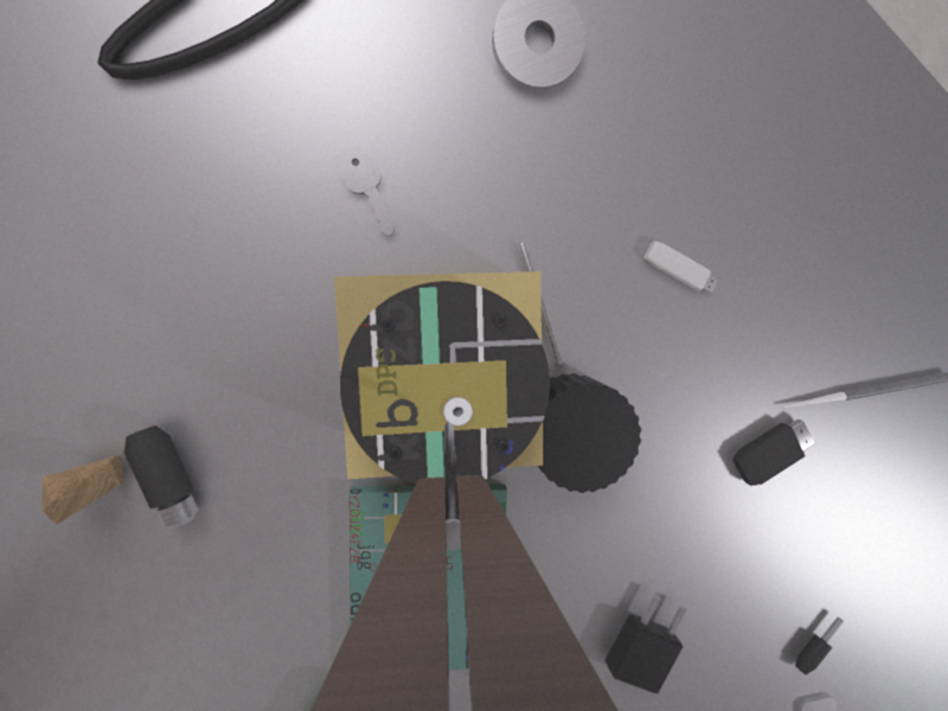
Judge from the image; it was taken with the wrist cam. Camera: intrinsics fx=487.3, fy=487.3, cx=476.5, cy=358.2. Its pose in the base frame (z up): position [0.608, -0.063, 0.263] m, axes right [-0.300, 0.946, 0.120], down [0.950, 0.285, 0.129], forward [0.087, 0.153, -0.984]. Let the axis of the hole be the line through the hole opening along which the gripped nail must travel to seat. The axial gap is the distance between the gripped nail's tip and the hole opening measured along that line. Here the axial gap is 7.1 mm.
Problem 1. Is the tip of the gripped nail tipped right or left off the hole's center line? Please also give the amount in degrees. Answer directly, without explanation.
3° right
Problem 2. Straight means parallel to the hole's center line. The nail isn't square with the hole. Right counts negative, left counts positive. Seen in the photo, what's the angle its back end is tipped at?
3°
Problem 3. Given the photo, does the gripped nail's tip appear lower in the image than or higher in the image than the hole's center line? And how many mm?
2 mm lower
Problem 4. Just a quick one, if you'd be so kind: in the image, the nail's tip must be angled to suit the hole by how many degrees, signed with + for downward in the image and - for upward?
+7°
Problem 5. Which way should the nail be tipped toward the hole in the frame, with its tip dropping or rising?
dropping
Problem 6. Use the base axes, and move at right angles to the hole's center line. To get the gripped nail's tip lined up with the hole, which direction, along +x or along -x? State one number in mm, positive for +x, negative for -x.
-3
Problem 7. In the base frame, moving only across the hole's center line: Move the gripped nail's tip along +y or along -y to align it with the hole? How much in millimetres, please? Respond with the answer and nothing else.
3 mm +y
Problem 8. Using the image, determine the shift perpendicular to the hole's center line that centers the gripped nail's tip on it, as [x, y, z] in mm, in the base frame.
[-2.8, 3.3, 0.0]
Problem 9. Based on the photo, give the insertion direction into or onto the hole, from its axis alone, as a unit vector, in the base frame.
[0.00, 0.00, -1.00]
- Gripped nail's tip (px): (448, 421)
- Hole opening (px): (458, 412)
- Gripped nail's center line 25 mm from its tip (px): (449, 451)
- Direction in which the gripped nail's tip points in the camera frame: [-0.07, -0.24, 0.97]
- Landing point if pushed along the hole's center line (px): (447, 416)
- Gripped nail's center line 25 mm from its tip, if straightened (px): (453, 442)
